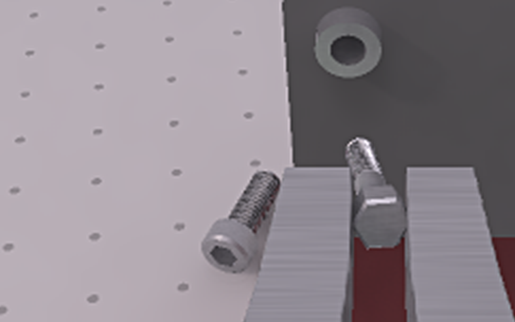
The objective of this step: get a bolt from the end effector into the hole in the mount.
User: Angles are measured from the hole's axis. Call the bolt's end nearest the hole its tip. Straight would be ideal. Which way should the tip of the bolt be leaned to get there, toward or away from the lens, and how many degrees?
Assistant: Toward the lens, 19°
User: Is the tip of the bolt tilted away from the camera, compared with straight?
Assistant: Yes
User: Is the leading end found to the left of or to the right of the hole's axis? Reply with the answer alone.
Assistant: Right
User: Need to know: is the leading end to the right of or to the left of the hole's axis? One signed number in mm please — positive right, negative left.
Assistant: 2
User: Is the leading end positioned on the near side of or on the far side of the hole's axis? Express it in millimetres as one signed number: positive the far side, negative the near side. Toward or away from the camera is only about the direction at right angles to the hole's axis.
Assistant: 10
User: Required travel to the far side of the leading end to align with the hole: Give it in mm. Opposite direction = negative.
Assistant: -10
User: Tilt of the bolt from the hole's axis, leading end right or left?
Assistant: Left
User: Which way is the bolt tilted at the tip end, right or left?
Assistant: Left
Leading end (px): (359, 151)
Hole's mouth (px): (348, 50)
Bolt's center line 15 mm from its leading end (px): (370, 187)
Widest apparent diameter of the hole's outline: 36 px
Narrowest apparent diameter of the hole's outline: 30 px
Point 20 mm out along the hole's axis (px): (345, 123)
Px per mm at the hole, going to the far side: 4.8
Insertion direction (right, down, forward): [0.00, -0.67, 0.75]
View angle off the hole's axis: 35 degrees
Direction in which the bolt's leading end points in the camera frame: [-0.13, -0.40, 0.91]
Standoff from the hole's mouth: 14 mm
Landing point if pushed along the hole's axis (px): (360, 99)
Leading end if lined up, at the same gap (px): (346, 101)
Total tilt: 20 degrees
